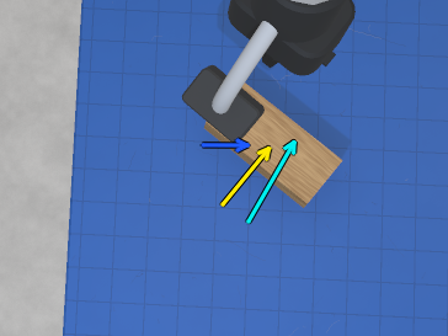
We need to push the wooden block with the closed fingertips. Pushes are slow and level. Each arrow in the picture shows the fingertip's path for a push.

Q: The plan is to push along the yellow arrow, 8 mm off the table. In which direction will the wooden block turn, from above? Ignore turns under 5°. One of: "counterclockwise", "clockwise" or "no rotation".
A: no rotation
